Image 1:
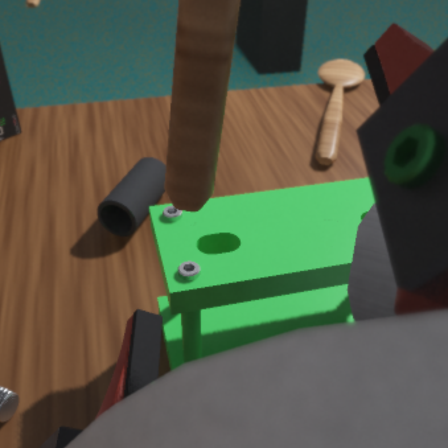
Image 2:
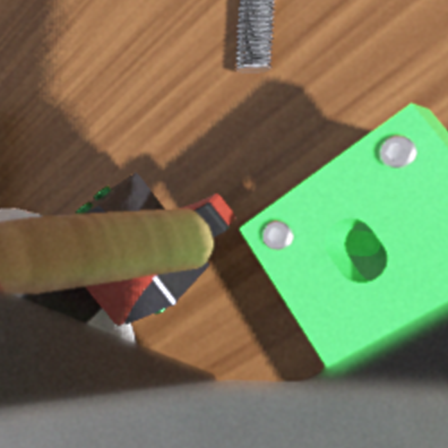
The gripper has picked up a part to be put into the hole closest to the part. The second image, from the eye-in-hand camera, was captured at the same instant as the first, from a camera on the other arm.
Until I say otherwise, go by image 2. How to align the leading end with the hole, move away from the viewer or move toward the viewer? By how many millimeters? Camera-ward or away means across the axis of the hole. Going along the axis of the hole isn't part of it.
15.1 mm toward

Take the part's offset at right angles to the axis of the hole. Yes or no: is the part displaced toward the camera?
No

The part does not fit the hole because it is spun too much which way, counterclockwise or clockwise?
clockwise

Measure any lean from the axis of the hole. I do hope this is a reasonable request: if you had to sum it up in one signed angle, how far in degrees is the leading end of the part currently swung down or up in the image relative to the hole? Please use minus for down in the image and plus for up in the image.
+5°

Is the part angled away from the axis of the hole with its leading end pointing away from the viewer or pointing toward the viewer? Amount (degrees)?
5° away

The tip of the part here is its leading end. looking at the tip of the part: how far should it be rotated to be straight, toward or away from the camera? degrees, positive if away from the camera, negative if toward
-5°
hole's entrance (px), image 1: (218, 243)
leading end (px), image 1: (187, 205)
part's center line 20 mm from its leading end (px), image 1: (196, 115)
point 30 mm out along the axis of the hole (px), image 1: (219, 135)
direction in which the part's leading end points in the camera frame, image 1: [-0.13, 0.80, 0.59]
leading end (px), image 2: (200, 237)
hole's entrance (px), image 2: (355, 250)
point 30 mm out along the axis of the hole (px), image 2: (261, 242)
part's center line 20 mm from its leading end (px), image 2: (132, 244)
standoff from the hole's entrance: 21.2 mm
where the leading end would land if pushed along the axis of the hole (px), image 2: (266, 243)
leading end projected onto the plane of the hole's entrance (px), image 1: (189, 280)

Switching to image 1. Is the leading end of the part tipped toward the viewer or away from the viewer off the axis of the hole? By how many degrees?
2° toward
